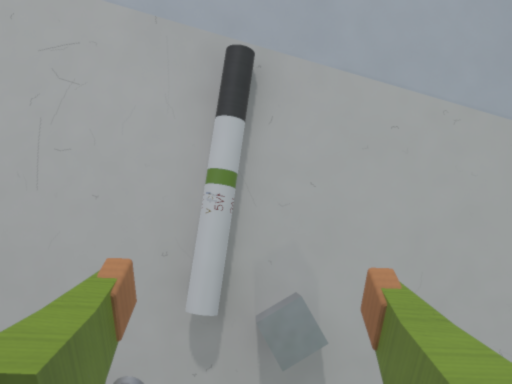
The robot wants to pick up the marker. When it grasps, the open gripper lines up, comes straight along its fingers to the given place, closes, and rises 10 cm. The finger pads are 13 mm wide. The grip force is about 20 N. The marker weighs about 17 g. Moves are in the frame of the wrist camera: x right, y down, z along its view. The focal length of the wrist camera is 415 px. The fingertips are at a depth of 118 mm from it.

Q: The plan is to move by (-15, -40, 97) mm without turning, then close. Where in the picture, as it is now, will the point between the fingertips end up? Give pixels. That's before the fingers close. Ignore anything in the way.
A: (222, 166)

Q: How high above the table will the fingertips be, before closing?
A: 11 mm

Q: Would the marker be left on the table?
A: No.

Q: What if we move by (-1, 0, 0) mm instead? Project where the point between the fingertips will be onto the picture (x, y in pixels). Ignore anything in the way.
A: (247, 285)
